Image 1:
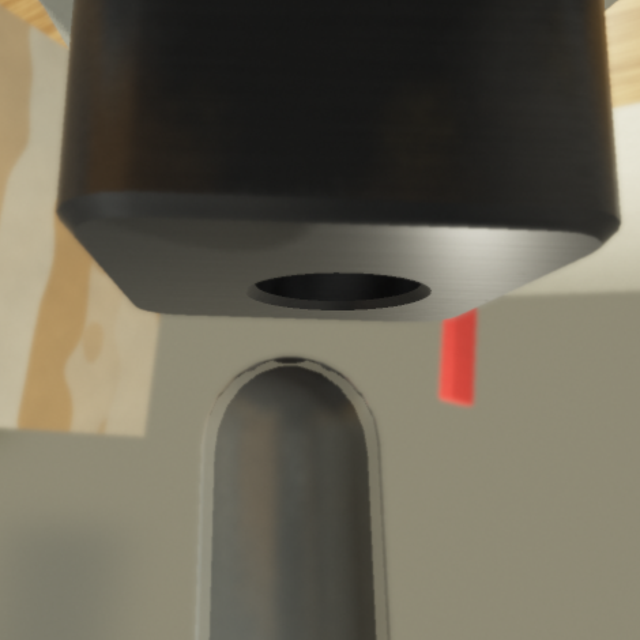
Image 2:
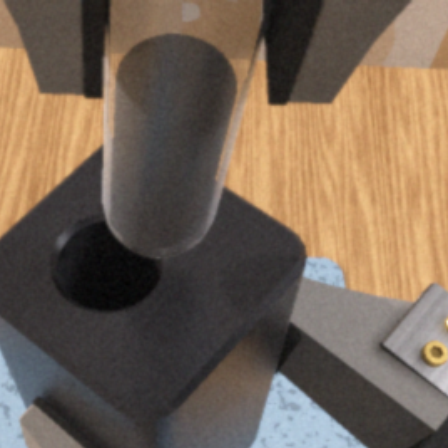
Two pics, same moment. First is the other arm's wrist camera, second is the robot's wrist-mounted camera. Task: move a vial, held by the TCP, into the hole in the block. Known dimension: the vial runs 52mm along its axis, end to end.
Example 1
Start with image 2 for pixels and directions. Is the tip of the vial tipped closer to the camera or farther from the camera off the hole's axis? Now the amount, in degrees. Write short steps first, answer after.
If it were straight, the vial would be seen about 36° from end-on
It's seen about 31° from end-on
Its back end leans 36 - 31 = 5° closer to the camera, so its tip points farther from the camera
Final answer: Farther, 5 degrees

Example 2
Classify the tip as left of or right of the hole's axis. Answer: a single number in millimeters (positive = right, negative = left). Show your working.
Tip at (155, 229), hole at (109, 261)
Gap along the axis ≈ 7.2 mm
Pushed straight in, it lands at (156, 258)
Its miss has a component of 47.8 px right
Scale that way ≈ 6.64 px/mm
Offset = 47.8 / 6.64 = 7.2 mm
Final answer: 7.2

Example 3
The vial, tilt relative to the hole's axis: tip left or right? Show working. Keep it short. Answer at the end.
Tip at (155, 229)
30 mm back along its center line: (177, 77)
If it were straight, that would be at (150, 55)
The difference has a component of 24.2 px right
At about 9.57 px/mm, that's 24.2 / 9.57 = 2.5 mm
Its back end leans asin(2.5 / 30) = 5° that way, so its tip points left
Final answer: Left
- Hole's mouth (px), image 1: (336, 294)
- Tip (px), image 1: (289, 359)
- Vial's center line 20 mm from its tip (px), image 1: (291, 607)
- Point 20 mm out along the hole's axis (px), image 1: (335, 503)
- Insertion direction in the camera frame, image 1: [0.03, -0.98, 0.17]
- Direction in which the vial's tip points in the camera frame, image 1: [0.01, -0.95, 0.30]
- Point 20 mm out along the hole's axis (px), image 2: (97, 171)
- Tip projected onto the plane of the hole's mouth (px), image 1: (290, 281)
